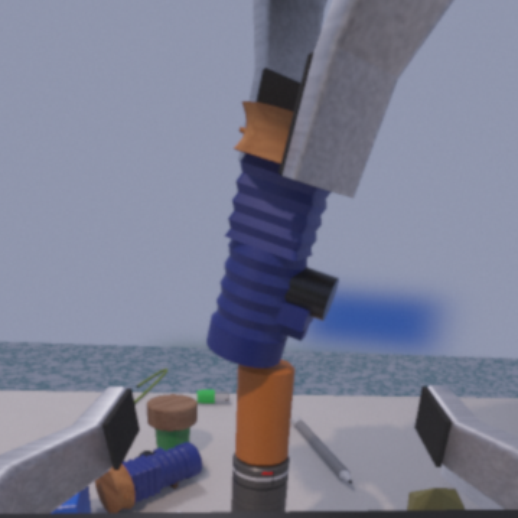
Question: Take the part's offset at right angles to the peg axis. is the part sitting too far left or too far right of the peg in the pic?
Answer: too far left
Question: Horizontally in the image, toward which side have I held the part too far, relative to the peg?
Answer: The left.
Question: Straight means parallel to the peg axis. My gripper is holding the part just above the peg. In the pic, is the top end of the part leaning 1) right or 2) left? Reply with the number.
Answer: 1
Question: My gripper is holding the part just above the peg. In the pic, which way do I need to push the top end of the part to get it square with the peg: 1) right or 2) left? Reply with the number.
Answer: 2
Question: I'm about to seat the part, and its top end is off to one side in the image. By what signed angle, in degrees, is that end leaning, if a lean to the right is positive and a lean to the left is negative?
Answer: 12°
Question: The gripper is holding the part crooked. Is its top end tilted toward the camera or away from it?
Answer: toward
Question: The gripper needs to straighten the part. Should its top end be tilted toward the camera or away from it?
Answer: away
